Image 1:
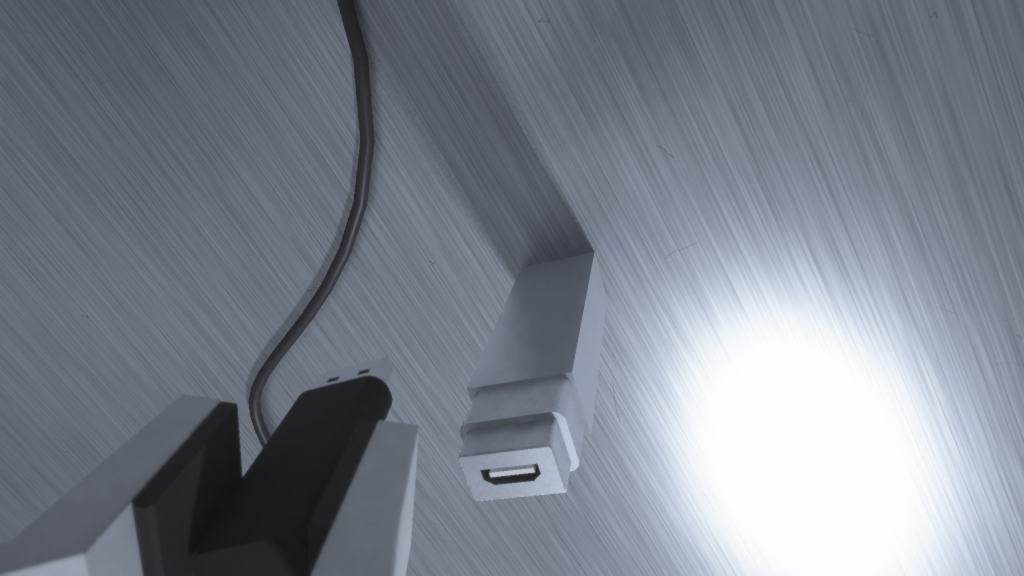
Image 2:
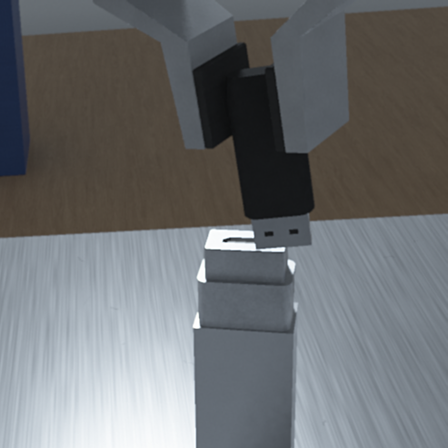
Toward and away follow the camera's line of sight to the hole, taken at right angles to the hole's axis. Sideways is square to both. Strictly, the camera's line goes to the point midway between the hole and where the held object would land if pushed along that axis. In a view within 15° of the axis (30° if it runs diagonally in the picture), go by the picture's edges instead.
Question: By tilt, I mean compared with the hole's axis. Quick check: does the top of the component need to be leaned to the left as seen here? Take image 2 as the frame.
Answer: No.

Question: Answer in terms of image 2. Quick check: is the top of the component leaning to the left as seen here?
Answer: Yes.

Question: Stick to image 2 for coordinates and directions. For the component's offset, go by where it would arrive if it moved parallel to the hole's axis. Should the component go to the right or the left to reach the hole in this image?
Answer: The left

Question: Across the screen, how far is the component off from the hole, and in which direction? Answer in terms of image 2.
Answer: 10 mm to the right

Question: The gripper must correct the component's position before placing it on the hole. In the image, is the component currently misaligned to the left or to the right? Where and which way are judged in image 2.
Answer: To the right

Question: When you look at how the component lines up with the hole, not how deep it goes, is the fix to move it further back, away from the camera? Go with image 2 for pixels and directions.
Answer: Yes

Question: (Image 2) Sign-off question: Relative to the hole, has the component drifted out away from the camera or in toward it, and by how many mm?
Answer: In toward the camera, 44 mm

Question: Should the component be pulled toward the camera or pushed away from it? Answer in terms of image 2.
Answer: pushed
